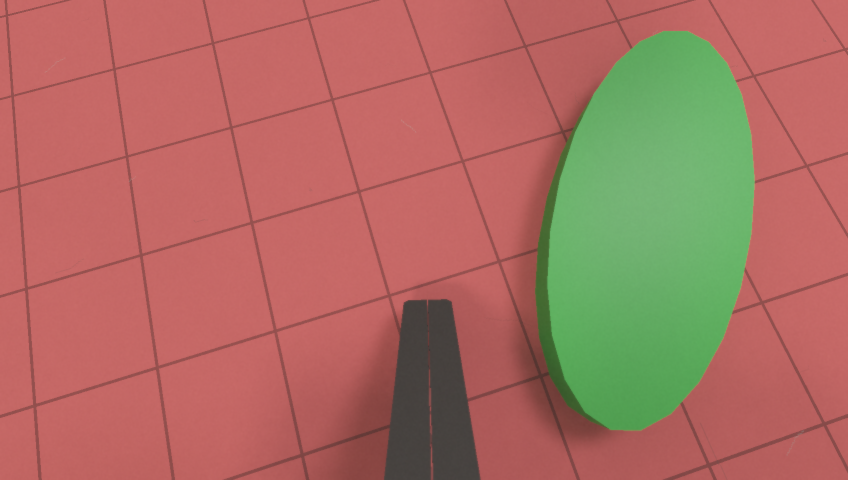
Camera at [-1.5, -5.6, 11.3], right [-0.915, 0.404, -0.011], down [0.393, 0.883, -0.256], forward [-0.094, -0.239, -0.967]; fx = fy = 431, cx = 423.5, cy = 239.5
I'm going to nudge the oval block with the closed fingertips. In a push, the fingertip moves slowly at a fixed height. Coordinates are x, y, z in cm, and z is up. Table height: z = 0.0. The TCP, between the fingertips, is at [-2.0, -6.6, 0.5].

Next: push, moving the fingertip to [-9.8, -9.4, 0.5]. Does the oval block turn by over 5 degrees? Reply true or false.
true

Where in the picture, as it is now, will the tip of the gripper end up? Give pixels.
[642, 103]
